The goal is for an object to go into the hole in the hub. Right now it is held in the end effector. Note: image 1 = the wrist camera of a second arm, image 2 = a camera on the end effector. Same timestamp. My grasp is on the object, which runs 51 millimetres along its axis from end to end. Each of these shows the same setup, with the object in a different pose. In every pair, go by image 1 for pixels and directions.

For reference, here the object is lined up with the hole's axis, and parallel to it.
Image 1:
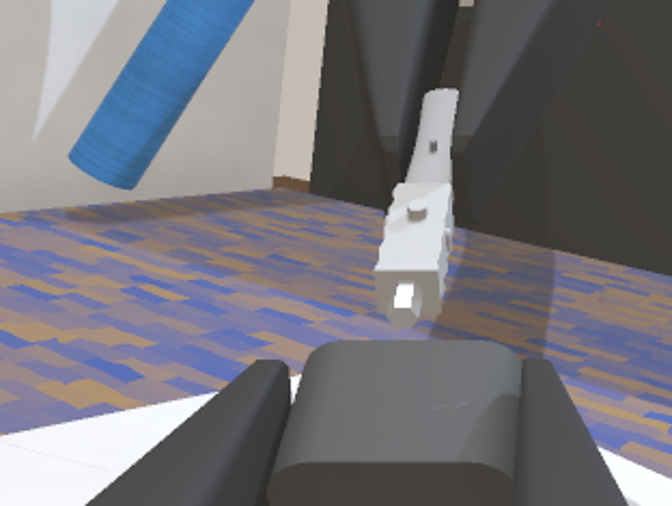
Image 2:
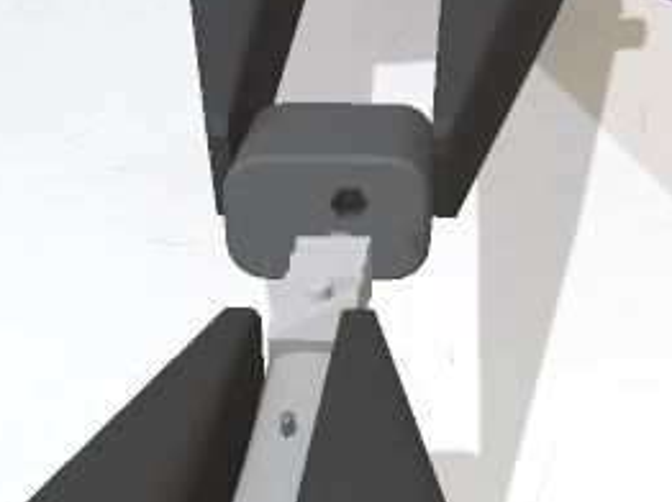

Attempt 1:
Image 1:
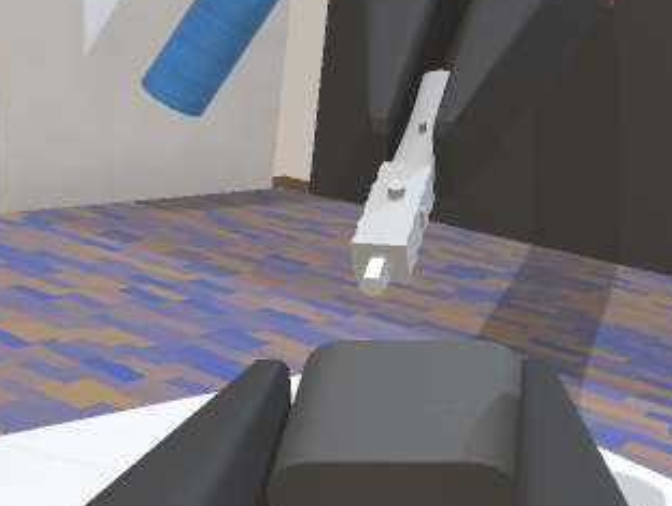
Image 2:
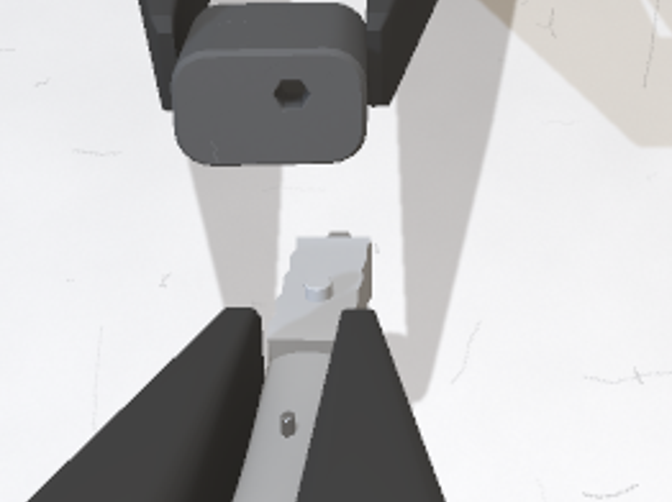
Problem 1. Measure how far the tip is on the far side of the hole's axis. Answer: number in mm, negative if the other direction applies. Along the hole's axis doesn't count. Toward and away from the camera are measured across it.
8
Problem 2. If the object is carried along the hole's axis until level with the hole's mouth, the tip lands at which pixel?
x=338, y=422
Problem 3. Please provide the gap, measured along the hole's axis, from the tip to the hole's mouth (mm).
23 mm
